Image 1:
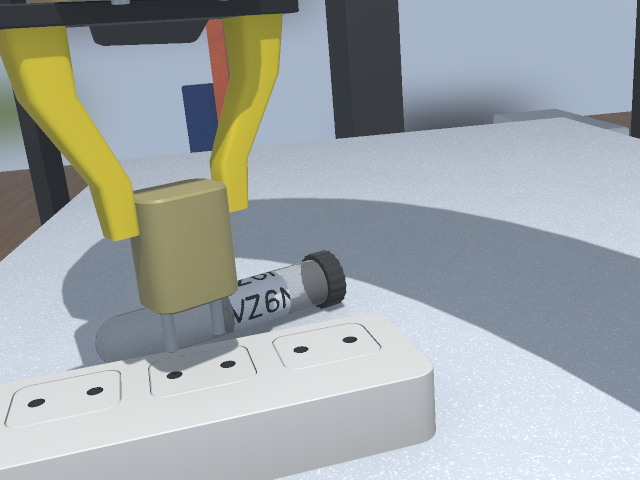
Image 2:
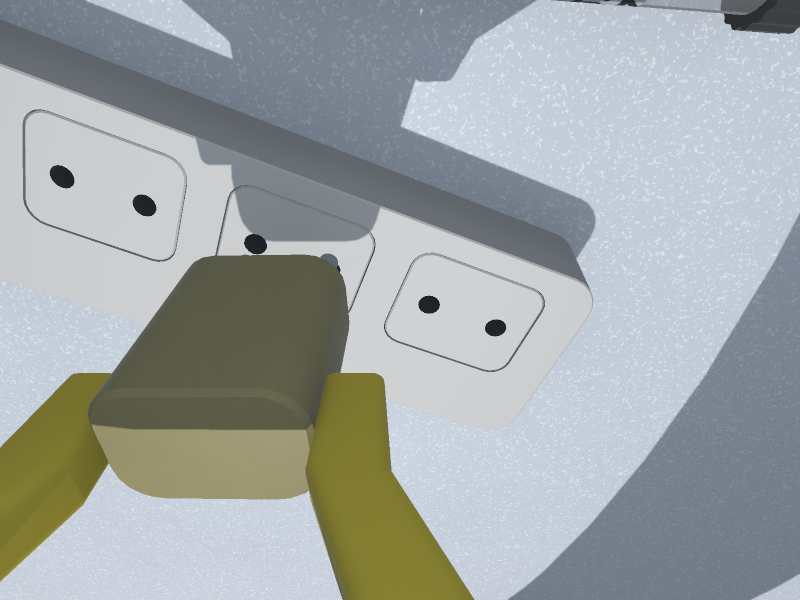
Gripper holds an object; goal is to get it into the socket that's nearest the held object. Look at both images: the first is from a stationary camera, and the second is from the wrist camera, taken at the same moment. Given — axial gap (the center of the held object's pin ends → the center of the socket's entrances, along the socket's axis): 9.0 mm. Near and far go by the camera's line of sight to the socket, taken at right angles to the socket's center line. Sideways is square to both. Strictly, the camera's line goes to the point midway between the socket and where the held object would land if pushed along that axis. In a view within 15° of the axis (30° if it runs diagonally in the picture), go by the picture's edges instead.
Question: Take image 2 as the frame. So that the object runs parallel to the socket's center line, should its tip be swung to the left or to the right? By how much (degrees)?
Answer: right, 1 deg

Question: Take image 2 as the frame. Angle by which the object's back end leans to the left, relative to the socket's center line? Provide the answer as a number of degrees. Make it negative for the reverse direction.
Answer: -1

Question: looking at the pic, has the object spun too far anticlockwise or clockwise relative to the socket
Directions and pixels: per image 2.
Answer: anticlockwise

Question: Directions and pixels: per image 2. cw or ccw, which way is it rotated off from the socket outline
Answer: ccw

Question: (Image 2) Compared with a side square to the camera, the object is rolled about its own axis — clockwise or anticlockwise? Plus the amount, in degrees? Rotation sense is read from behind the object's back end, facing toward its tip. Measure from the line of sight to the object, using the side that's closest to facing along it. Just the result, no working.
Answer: anticlockwise, 28 deg

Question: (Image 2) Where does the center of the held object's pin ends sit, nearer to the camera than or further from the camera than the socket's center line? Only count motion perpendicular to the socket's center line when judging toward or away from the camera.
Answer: nearer

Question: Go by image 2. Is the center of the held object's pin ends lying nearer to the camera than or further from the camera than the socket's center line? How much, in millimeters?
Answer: nearer, 4.1 mm
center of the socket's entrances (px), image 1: [201, 369]
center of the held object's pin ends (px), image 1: [196, 342]
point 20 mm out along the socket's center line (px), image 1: [193, 317]
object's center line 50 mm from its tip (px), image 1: [177, 206]
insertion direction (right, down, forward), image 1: [0.08, 0.95, 0.29]
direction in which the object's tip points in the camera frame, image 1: [0.07, 0.95, 0.29]
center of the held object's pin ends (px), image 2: [288, 261]
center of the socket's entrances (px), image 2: [292, 257]
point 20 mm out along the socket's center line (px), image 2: [273, 301]
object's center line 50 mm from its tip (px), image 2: [219, 420]
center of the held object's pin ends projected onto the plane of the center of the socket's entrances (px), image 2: [296, 243]
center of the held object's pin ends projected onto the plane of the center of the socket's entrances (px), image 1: [199, 364]

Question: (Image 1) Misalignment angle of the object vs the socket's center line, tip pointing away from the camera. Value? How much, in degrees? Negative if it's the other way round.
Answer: 0
